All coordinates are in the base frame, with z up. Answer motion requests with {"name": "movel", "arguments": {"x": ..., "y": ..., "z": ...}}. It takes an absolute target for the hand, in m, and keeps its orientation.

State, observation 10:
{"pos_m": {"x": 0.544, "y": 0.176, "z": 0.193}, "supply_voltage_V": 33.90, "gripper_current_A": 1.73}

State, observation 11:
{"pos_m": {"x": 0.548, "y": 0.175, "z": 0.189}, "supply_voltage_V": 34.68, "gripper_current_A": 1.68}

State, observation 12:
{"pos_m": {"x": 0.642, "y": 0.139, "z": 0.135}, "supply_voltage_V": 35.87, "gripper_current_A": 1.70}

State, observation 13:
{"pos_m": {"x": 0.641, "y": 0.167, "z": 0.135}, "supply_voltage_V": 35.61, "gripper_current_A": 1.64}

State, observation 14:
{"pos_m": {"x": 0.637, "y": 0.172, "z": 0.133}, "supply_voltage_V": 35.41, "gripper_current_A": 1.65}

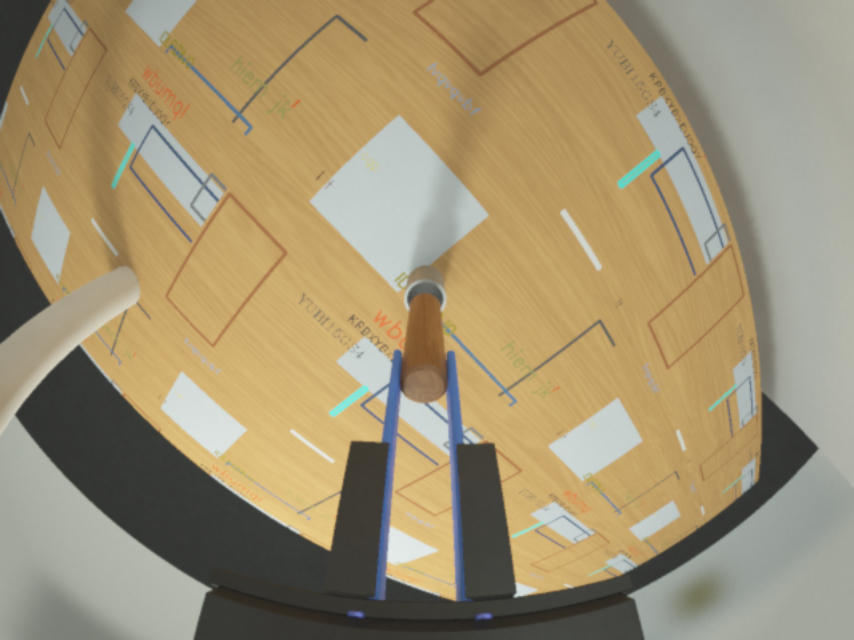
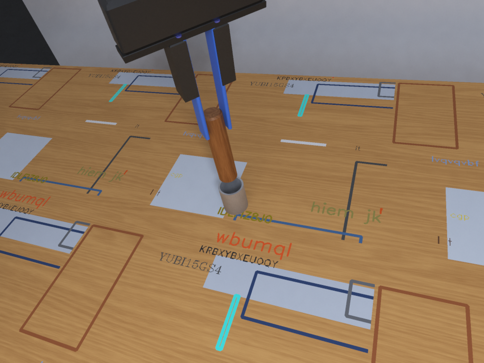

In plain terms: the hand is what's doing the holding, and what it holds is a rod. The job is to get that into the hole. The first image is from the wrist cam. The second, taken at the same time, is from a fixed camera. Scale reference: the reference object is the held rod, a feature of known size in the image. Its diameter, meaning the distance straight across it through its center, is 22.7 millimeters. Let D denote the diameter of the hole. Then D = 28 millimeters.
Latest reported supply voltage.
35.41 V

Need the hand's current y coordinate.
0.172 m

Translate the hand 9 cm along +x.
{"name": "movel", "arguments": {"x": 0.727, "y": 0.172, "z": 0.133}}
